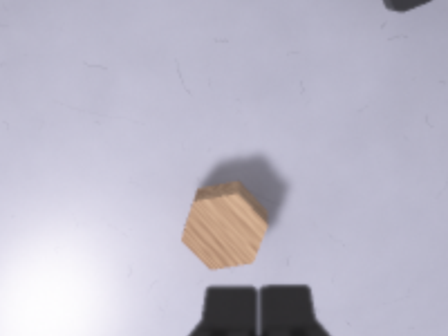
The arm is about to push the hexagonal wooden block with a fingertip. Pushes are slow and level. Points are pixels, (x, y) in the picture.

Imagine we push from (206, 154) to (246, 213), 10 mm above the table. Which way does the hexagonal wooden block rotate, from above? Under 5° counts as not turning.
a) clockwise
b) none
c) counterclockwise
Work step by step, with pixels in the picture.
In the picture, it goes mostly down.
The center of mass is at (224, 225).
The push's line passes right of the center of mass.
Pushing down, right of the center of mass, turns it clockwise.
Answer: a
